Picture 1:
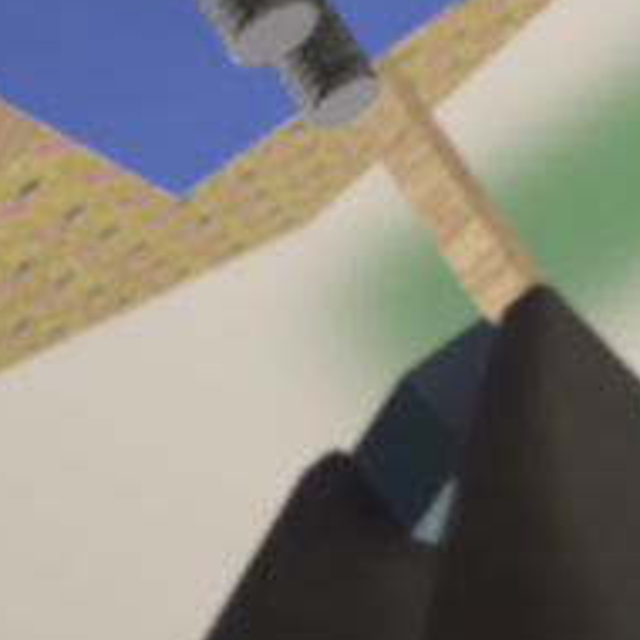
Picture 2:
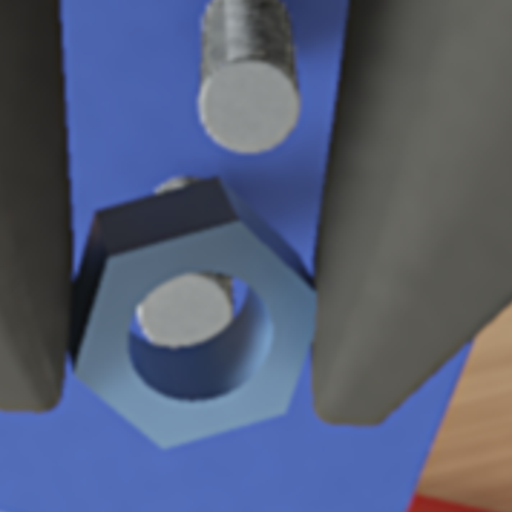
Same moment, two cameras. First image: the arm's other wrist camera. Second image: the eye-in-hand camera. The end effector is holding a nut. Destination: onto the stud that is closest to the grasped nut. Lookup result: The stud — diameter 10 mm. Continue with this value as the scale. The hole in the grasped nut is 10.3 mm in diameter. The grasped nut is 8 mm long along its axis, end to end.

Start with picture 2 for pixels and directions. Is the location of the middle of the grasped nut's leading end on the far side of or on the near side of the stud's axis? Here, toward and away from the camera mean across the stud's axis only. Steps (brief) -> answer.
Picture 2: leading end at (180, 285), stud at (250, 106)
Picture 1: leading end at (430, 391), stud at (275, 35)
Let g be the gap along the axis, d the offset away from picture 2's camera, and s the offset to the right in picture 2
s ≈ -5.7 mm
In picture 2 it looks 13.1 mm out along the axis: 0.34 g + 0.94 d + 0.05 s = 13.1
In picture 1 it looks 33.2 mm out along the axis: 0.88 g + 0.45 d - 0.18 s = 33.2
Solving: g = 35.9 mm, d = 1.2 mm
Answer: far side

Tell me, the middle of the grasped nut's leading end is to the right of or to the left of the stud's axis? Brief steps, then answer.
Leading end at (180, 285), stud at (250, 106)
Gap along the axis ≈ 36.2 mm
Pushed straight on, it lands at (189, 116)
Its miss has a component of 60.0 px left
Scale that way ≈ 10.5 px/mm
Offset = 60.0 / 10.5 = 5.7 mm
Answer: left

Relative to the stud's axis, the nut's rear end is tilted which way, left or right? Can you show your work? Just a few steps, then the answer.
Leading end at (180, 285)
10 mm back along its center line: (203, 348)
If it were straight, that would be at (176, 349)
The difference has a component of 27.2 px right
At about 14.4 px/mm, that's 27.2 / 14.4 = 1.9 mm
Its rear end leans asin(1.9 / 10) = 11° that way, so its leading end points left
Answer: right
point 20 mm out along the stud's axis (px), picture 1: (377, 198)
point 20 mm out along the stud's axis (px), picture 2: (253, 188)
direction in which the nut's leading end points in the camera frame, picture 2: [-0.18, -0.43, 0.89]
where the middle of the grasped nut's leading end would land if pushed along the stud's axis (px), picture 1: (241, 74)
